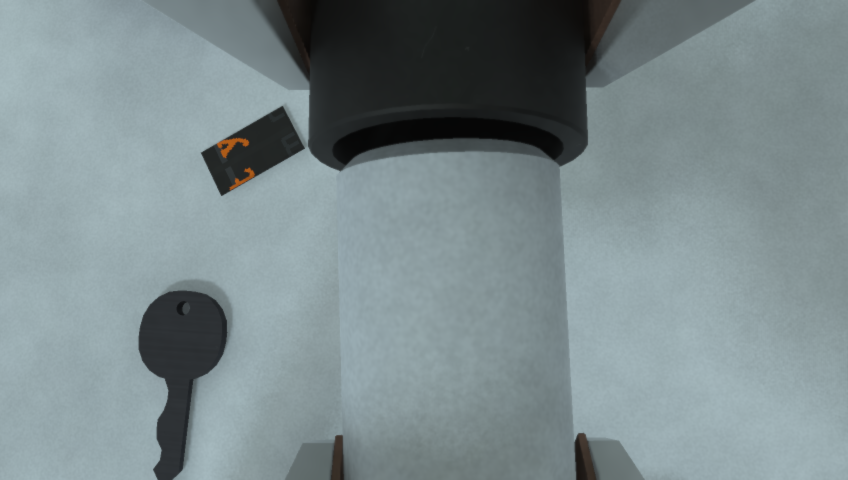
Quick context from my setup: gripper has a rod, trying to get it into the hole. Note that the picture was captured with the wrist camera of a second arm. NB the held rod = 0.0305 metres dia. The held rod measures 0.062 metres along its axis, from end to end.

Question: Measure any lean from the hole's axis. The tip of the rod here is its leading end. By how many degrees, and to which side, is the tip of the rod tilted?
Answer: 1.8° to the left

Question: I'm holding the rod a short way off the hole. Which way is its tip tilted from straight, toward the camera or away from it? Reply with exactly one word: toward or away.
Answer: toward
